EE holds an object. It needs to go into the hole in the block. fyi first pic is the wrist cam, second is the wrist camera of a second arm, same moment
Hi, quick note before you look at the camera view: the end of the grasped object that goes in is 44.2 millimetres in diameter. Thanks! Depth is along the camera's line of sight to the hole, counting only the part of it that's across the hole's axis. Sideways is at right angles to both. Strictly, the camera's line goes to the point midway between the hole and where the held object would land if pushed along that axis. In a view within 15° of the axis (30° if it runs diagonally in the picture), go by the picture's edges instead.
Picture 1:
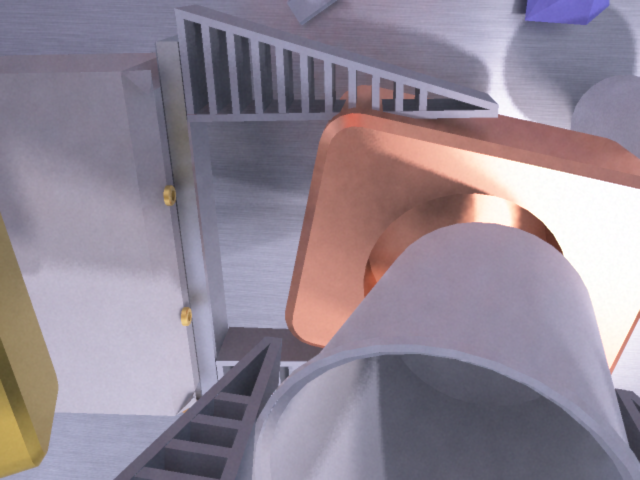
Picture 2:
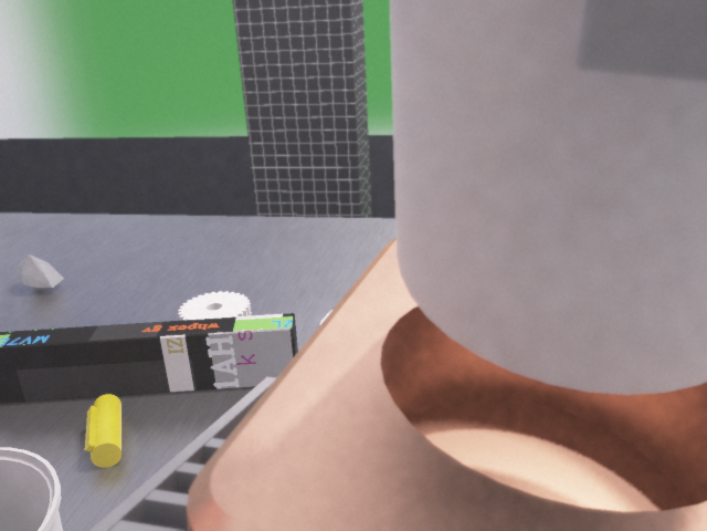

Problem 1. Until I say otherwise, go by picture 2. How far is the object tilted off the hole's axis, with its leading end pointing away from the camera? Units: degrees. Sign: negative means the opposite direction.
13.4
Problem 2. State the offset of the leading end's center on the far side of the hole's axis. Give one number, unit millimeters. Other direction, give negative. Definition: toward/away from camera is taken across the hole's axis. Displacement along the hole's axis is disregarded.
2
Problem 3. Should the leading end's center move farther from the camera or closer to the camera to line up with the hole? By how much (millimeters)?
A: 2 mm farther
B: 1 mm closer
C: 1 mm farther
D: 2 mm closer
D
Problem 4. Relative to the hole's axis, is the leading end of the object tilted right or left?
left
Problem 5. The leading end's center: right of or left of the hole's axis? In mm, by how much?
2 mm left
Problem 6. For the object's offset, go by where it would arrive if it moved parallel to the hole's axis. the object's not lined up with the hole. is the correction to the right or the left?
to the right
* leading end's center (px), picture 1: (481, 319)
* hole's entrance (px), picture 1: (463, 288)
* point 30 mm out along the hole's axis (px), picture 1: (478, 361)
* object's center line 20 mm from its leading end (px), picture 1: (469, 370)
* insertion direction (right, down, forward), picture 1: [0.12, -0.40, 0.91]
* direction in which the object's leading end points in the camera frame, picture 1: [0.35, -0.36, 0.87]
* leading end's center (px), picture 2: (572, 256)
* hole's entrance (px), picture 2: (559, 372)
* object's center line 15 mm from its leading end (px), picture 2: (600, 150)
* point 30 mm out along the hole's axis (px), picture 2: (610, 152)
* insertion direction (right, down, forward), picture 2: [-0.05, 0.90, 0.44]
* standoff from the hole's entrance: 16 mm
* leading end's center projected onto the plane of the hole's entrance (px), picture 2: (549, 362)
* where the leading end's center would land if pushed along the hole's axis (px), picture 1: (472, 284)
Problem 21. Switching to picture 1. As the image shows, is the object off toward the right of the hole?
Yes
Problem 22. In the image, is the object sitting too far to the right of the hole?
Yes
